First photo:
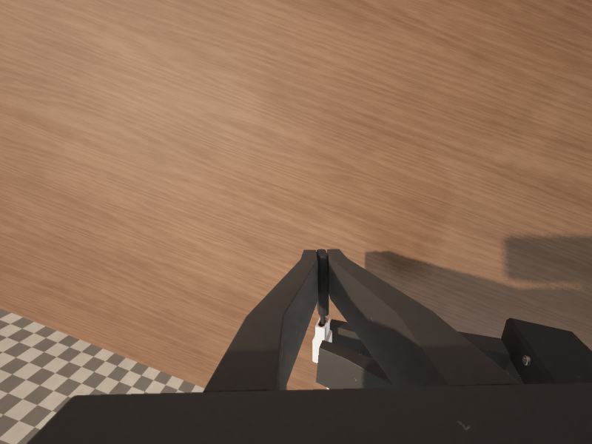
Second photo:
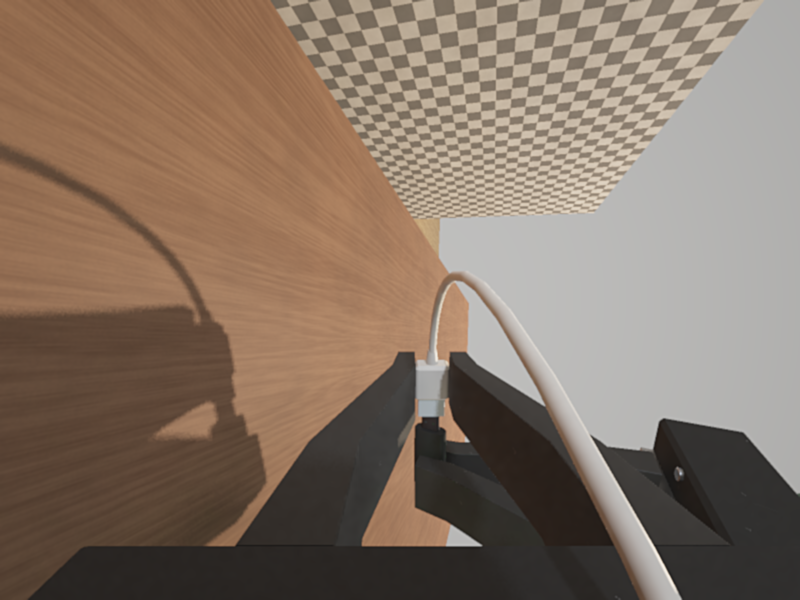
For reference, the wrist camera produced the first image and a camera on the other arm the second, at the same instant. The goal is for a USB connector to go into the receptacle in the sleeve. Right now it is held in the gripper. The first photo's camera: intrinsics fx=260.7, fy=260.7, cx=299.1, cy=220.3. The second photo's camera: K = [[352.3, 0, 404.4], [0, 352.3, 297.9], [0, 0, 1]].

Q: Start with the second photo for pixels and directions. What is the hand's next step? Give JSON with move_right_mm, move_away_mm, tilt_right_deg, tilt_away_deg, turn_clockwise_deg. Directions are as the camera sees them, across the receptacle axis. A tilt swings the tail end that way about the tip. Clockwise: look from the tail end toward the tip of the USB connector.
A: {"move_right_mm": 0.0, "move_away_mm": 0.0, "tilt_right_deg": 0, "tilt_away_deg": -1, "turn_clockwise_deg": 23}

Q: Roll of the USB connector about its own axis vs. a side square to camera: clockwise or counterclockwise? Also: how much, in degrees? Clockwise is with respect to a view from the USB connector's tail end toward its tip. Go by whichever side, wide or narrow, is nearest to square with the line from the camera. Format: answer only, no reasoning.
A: counterclockwise, 18°
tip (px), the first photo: [322, 320]
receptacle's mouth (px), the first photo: [322, 322]
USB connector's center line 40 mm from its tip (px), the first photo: [322, 256]
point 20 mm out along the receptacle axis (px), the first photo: [322, 291]
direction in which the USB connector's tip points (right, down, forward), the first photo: [0.03, 0.98, 0.21]
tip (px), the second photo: [430, 414]
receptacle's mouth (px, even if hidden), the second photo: [430, 412]
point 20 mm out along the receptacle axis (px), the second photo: [429, 451]
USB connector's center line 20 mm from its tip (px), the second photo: [429, 452]
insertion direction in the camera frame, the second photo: [0.00, -0.97, -0.25]
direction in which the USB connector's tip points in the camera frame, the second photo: [0.00, -0.96, -0.27]
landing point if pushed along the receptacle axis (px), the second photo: [430, 412]
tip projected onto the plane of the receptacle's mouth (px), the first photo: [322, 322]
